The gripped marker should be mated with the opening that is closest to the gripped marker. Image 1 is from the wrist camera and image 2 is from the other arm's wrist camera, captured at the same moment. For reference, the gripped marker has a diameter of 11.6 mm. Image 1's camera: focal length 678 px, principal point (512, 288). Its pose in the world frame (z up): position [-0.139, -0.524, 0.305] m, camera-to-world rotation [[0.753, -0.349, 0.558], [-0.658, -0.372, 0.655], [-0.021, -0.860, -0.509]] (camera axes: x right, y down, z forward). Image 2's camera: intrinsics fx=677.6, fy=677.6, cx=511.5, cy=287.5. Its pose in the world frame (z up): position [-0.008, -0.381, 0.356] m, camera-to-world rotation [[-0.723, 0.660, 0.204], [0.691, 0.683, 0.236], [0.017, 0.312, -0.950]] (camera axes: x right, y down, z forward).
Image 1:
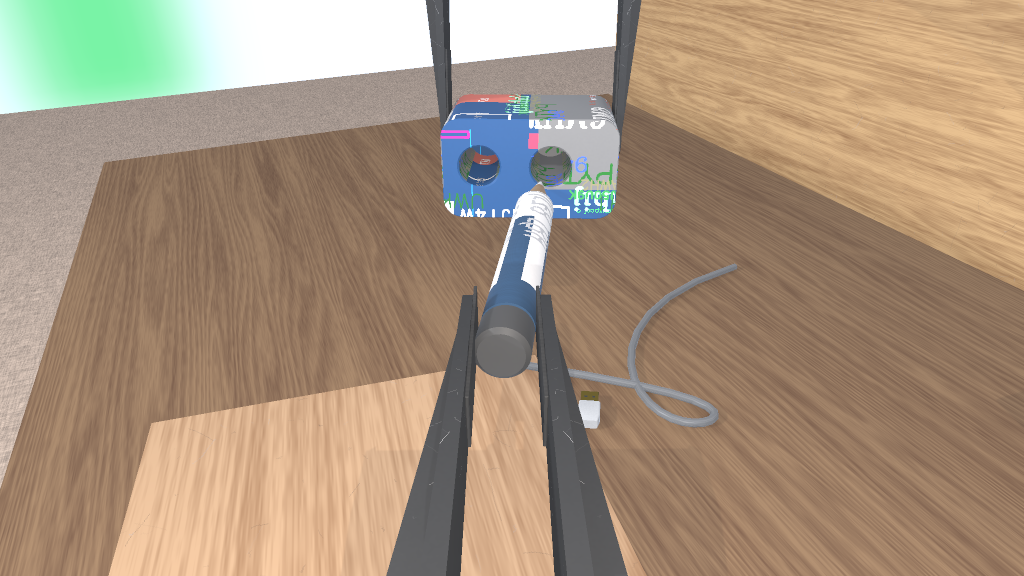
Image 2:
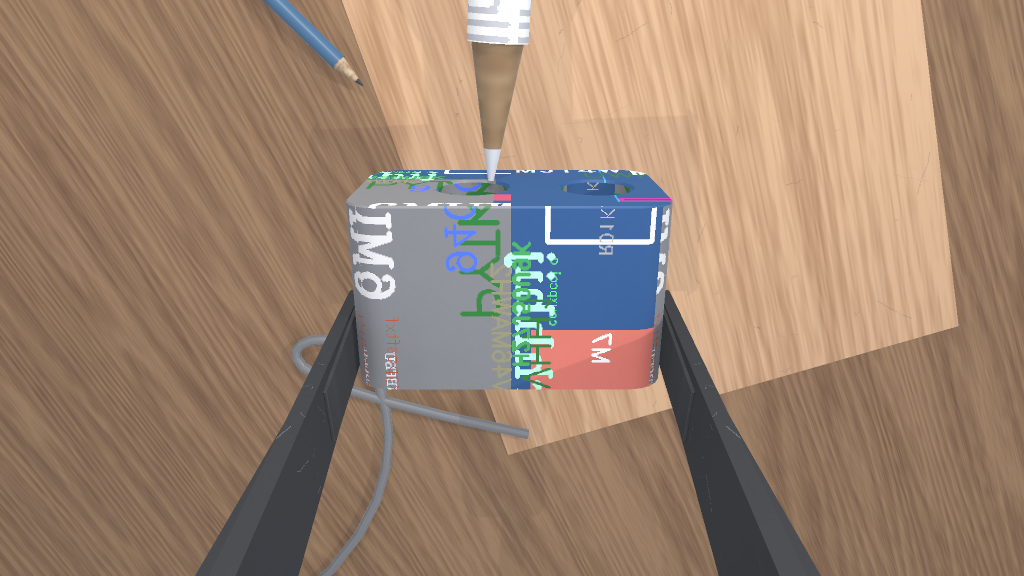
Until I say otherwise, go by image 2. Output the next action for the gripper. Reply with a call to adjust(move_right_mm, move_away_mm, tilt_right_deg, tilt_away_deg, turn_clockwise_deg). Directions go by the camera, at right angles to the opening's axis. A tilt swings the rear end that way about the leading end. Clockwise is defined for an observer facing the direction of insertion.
adjust(-3.7, -5.2, -3, 3, 0)
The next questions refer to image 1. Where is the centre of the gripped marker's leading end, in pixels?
(540, 183)
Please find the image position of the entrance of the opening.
(551, 167)
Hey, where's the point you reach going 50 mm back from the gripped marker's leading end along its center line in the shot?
(528, 237)
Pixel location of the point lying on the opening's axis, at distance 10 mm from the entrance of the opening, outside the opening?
(551, 177)
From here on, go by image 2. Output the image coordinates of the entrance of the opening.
(472, 187)
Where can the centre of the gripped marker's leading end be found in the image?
(490, 180)
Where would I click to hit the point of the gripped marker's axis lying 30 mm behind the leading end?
(498, 21)
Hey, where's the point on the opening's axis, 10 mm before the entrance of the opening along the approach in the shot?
(471, 134)
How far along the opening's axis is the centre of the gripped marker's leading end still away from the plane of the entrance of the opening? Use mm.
0.2 mm
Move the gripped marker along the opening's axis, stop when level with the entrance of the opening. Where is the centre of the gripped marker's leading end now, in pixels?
(490, 181)
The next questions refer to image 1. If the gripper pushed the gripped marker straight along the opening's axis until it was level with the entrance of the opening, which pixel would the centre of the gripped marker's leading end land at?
(540, 182)
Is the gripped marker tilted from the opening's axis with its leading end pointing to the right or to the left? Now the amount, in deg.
Right, 3 degrees
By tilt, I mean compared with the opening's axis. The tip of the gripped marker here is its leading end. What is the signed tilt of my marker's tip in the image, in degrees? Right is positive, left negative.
3°
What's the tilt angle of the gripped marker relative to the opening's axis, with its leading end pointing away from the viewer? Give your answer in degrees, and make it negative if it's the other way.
2
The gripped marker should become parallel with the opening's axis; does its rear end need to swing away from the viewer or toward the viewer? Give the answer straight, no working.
Away
